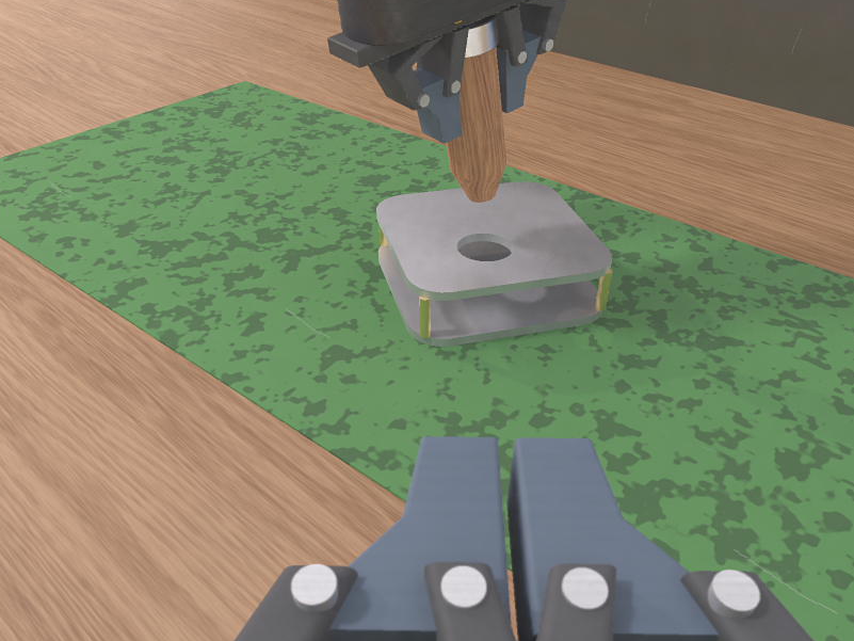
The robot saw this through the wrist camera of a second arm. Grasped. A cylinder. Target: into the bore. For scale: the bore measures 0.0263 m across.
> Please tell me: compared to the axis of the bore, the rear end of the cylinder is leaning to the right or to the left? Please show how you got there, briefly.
Leading end at (481, 195)
50 mm back along its center line: (468, 83)
If it were straight, that would be at (488, 80)
The difference has a component of 19.8 px to the left
At about 2.49 px/mm, that's 19.8 / 2.49 = 8.0 mm
Its rear end leans asin(8.0 / 50) = 9° that way, so its leading end points to the right
=> Left
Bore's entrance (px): (484, 247)
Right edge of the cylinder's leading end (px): (495, 194)
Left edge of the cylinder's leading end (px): (468, 197)
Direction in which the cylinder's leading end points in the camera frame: [0.16, 0.76, 0.63]
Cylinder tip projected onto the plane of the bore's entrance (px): (479, 246)
